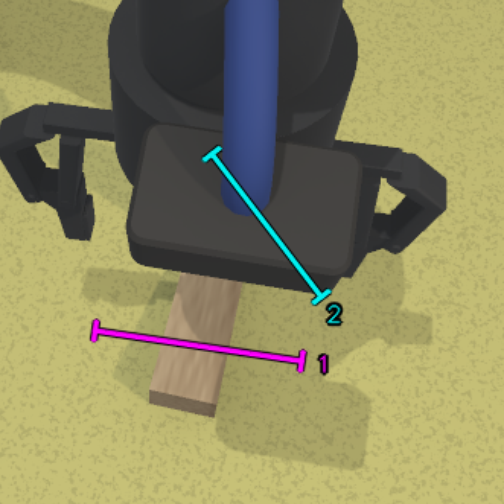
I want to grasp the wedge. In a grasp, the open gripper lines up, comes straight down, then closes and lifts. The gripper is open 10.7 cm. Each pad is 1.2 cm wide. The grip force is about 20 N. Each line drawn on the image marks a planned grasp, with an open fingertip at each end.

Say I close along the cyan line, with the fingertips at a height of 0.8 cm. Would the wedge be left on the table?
Yes.
